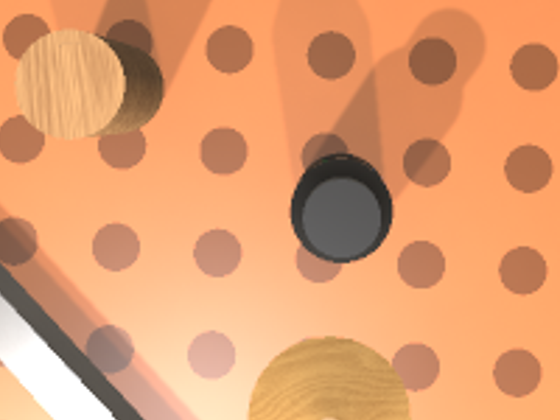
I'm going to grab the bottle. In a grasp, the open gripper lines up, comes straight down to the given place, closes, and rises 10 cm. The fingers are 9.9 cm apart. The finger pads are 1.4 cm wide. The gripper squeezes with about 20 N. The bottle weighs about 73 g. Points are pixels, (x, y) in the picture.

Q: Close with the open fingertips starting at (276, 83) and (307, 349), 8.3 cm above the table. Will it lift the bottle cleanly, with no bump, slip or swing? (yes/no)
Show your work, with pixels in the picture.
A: Way in: clear.
The fingers overlap it by 1.4 cm from their tips.
They meet a corner or a slope.
That's too steep for friction to hold.
Answer: no
